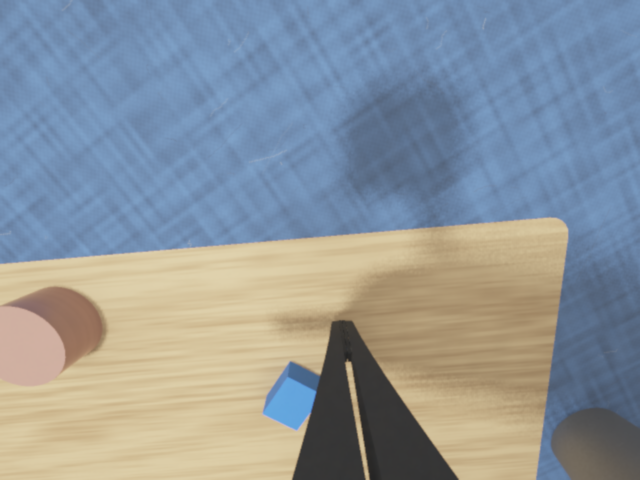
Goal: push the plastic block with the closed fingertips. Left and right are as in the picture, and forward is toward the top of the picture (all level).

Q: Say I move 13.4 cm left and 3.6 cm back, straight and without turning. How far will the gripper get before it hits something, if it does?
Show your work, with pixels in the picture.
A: Path of the gripper's tip: [341, 323] to [98, 384]
Height above the table: 0.5 cm to 0.5 cm
Nothing is in the way.
Answer: All the way
